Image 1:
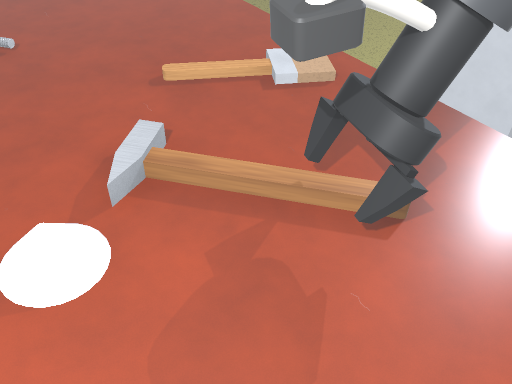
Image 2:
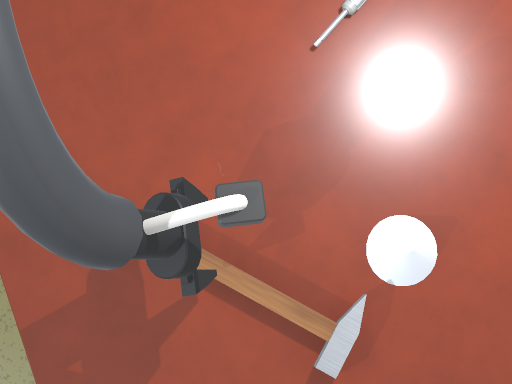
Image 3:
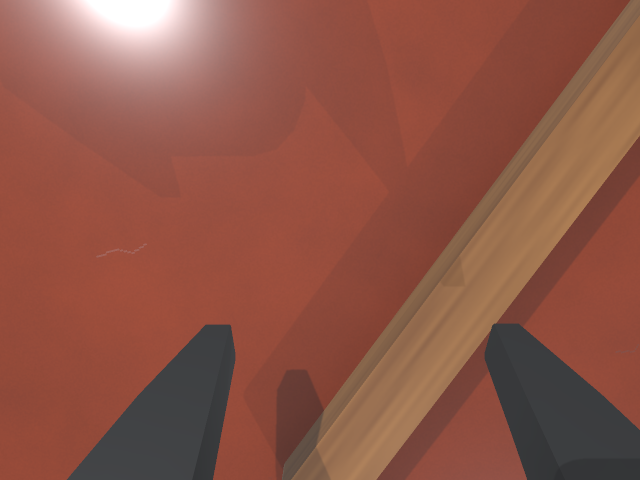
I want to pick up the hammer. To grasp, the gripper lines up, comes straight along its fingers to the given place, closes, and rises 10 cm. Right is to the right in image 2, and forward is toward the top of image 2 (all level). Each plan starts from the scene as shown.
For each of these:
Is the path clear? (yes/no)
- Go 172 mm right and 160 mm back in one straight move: yes
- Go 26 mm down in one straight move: no
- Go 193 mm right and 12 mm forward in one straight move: yes
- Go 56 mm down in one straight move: no
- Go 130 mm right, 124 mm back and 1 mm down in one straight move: yes
